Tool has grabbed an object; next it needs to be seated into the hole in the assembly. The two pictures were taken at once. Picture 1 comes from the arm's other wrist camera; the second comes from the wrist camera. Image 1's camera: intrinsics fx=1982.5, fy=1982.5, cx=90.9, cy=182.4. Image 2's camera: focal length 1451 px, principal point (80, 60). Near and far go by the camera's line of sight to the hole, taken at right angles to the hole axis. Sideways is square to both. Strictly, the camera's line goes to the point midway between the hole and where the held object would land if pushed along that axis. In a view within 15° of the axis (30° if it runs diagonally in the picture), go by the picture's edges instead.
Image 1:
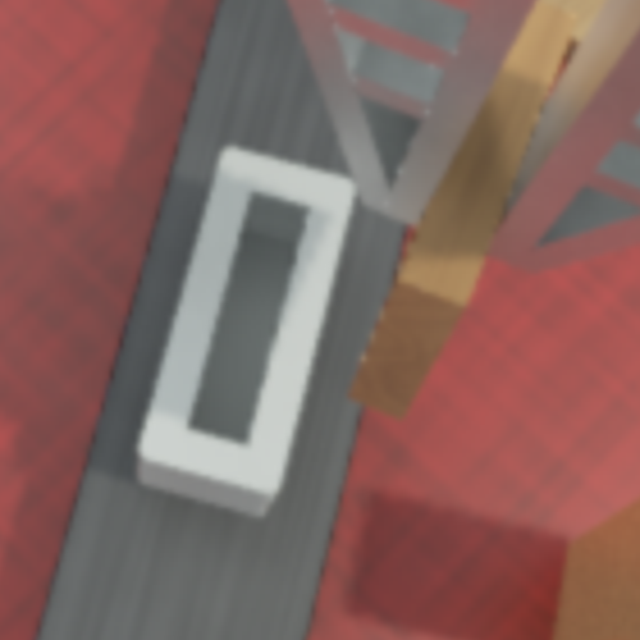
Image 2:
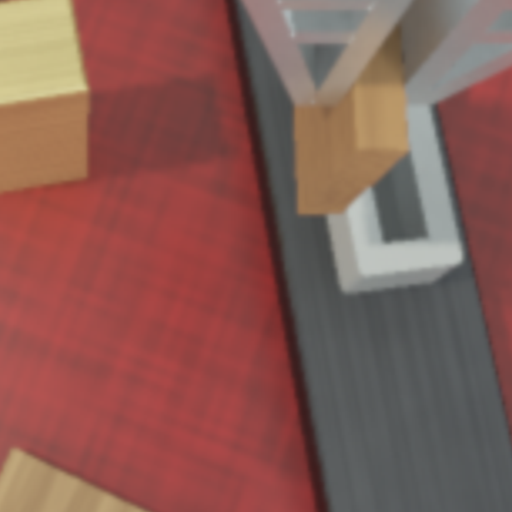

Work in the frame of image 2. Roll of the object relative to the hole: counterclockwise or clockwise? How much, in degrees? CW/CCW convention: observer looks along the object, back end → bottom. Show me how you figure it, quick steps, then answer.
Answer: Across its bottom, its midline runs from (293, 113) to (336, 114)
Matched to the hole, that would run from (294, 116) to (335, 111)
So it's rolled about 8° clockwise
So: 8 degrees clockwise
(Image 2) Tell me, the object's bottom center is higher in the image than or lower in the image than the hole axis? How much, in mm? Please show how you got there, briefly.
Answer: Bottom at (314, 113), hole at (386, 149)
Gap along the axis ≈ 28.8 mm
Pushed straight in, it lands at (287, 164)
Its miss has a component of 14.8 px down in the image
Scale that way ≈ 5.96 px/mm
Offset = 14.8 / 5.96 = 2.5 mm
So: 2.5 mm lower
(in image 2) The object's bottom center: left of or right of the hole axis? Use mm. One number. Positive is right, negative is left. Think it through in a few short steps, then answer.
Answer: Bottom at (314, 113), hole at (386, 149)
Gap along the axis ≈ 28.8 mm
Pushed straight in, it lands at (287, 164)
Its miss has a component of 100.0 px left
Scale that way ≈ 6.14 px/mm
Offset = 100.0 / 6.14 = 16.3 mm
So: -16.3
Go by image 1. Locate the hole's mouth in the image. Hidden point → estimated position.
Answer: (249, 315)
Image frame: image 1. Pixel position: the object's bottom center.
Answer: (423, 285)
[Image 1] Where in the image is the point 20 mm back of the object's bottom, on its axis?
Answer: (454, 220)
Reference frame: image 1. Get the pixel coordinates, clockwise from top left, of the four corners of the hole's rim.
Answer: (250, 189), (311, 206), (248, 447), (185, 429)
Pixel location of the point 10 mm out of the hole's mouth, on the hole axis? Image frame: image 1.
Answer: (256, 293)
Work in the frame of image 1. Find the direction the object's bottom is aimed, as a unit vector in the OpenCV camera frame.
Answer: [0.01, 0.35, 0.94]
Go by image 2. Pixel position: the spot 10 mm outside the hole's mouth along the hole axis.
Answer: (399, 132)
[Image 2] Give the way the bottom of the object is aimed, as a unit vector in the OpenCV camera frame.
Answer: [-0.03, 0.29, 0.96]
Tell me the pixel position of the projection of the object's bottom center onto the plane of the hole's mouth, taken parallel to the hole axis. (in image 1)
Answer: (385, 350)
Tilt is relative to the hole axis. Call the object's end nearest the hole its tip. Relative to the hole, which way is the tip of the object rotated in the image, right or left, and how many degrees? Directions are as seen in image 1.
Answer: Right, 2 degrees
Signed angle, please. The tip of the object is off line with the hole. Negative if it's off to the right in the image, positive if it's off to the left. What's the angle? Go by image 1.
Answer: -2°
